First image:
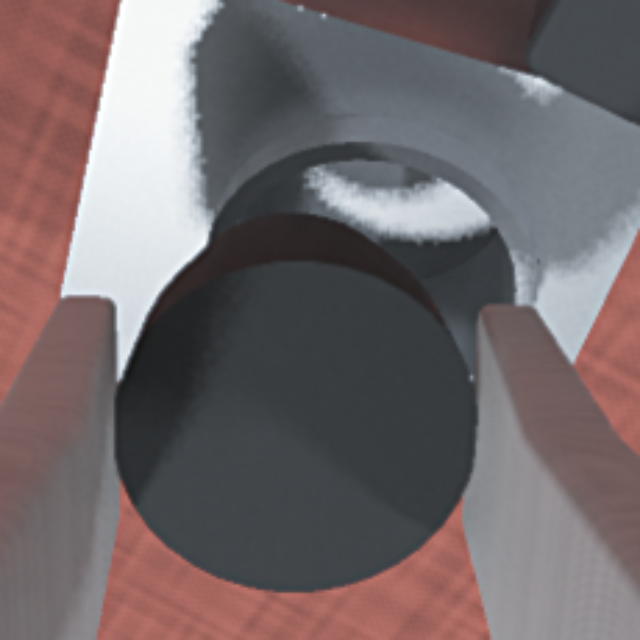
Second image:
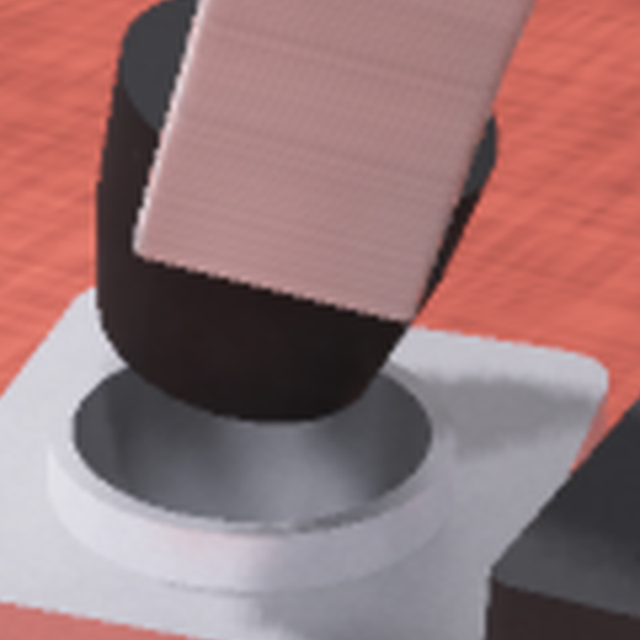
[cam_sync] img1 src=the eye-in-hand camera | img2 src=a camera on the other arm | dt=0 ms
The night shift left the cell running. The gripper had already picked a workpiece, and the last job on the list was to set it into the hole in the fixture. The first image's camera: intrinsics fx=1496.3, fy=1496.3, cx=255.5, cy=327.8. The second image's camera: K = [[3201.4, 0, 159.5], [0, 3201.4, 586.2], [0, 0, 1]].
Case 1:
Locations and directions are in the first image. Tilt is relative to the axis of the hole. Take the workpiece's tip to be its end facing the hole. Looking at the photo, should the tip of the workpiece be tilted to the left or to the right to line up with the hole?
To the right.
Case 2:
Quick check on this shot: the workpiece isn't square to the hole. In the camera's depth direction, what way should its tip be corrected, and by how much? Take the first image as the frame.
Toward the camera, 15°
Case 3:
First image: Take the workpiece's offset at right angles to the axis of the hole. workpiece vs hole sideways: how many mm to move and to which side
7 mm, right
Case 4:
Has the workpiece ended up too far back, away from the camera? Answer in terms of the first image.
Yes
